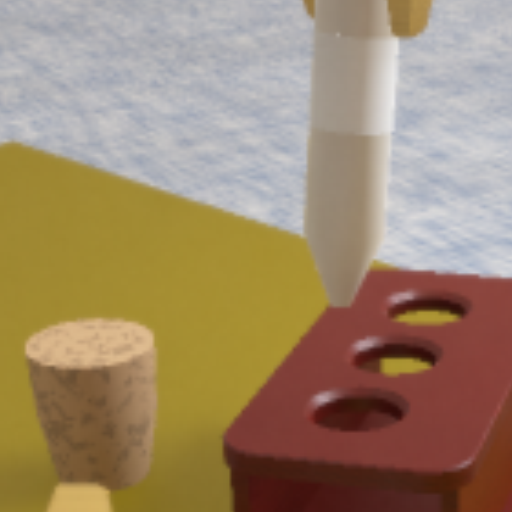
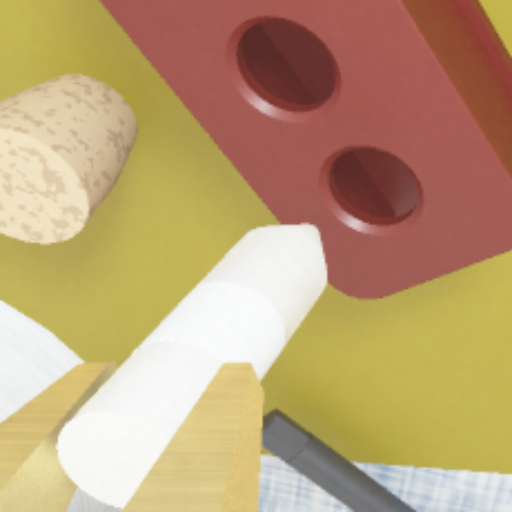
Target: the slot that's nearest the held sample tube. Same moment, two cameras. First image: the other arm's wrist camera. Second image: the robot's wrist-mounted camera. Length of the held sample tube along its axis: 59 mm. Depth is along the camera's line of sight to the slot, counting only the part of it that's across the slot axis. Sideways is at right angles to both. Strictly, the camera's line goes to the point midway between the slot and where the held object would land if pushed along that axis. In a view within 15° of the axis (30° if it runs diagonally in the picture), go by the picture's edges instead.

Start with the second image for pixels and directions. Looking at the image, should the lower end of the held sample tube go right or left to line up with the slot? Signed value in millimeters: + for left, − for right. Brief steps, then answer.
Tip at (308, 233), slot at (371, 191)
Gap along the axis ≈ 16.9 mm
Pushed straight in, it lands at (339, 179)
Its miss has a component of 33.6 px left
Scale that way ≈ 6.24 px/mm
Offset = 33.6 / 6.24 = 5.4 mm
Answer: -5.4
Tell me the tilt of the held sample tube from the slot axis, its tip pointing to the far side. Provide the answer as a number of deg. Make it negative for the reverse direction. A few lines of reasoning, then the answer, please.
If it were straight, the held sample tube would be seen about 39° from end-on
It's seen about 32° from end-on
Its tail end leans 39 - 32 = 7° to the near side, so its tip points to the far side
Answer: 7
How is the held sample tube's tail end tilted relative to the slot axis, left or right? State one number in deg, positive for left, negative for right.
4
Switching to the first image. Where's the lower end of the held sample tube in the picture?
(339, 304)
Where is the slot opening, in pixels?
(357, 408)
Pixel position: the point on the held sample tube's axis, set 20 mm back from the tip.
(347, 185)
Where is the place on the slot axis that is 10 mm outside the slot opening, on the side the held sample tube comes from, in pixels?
(355, 354)
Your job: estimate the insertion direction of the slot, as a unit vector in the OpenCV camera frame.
[-0.01, 0.89, 0.46]
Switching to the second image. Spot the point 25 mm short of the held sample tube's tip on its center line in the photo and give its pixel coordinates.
(246, 309)
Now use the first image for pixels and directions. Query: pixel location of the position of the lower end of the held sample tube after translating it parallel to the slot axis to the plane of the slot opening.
(343, 396)
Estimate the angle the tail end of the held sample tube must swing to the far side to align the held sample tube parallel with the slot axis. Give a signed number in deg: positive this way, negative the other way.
-6
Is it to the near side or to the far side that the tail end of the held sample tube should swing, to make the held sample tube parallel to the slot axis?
Near side
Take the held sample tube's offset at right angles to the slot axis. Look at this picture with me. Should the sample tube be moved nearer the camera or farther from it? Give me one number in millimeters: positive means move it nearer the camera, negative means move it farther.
+5.0 mm
